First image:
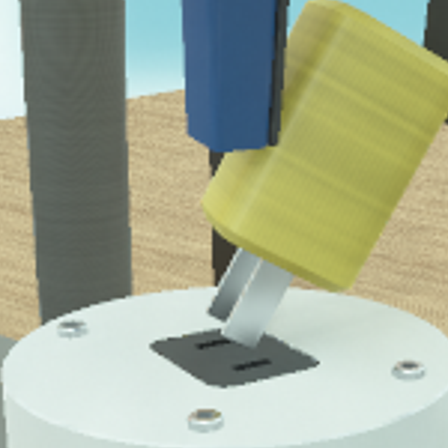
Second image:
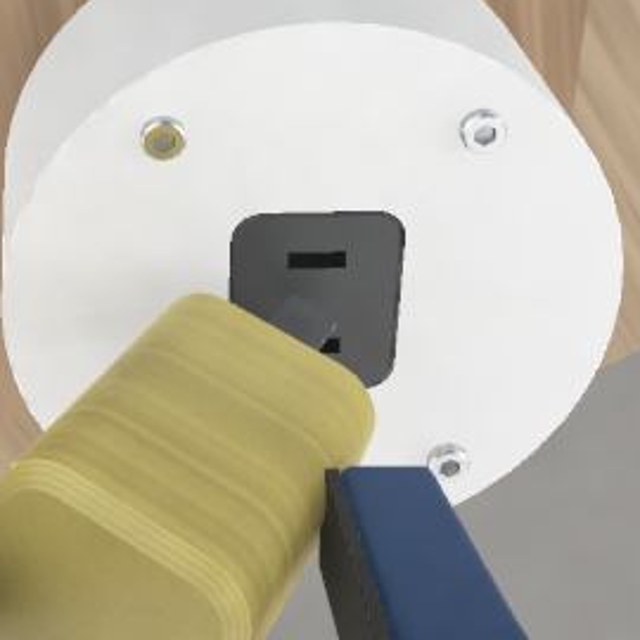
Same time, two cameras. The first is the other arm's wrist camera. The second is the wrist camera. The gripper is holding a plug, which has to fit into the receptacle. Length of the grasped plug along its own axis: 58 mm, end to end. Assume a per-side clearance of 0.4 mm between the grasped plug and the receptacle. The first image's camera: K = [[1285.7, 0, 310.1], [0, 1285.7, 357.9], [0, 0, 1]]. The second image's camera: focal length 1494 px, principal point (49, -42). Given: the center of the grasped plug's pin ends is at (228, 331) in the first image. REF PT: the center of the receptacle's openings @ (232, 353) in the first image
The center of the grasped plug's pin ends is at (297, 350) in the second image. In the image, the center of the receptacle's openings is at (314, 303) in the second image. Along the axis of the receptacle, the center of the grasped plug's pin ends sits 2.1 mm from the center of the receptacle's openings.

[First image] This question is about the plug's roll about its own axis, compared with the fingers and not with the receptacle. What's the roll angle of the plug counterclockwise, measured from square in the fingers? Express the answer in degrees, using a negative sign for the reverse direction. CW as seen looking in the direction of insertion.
-18.4

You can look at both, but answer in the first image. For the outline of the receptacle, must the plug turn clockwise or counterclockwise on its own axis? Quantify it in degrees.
17.3 degrees counterclockwise

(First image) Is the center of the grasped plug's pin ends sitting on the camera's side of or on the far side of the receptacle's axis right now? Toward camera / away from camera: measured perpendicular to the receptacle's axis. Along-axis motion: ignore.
far side

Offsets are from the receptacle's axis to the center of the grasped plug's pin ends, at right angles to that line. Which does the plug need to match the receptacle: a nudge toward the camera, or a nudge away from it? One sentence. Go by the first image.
It needs a nudge toward the camera.

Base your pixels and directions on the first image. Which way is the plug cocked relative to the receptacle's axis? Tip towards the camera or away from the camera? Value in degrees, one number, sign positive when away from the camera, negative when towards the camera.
-7.4

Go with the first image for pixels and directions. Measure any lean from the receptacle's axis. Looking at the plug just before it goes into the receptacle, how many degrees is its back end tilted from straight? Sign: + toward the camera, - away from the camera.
-7.4°

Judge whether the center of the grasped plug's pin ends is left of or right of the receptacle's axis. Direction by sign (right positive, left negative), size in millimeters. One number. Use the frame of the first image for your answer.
-0.7

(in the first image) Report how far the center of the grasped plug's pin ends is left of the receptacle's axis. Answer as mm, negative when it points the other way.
0.7
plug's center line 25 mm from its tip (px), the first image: (296, 205)
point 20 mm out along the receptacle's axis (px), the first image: (230, 240)
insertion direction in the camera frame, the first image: [0.00, 0.94, 0.35]
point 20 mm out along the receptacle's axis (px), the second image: (346, 409)
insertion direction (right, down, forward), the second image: [-0.01, -0.38, 0.92]
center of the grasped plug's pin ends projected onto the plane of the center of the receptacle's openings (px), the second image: (294, 339)
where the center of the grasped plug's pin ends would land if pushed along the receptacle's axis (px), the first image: (228, 342)
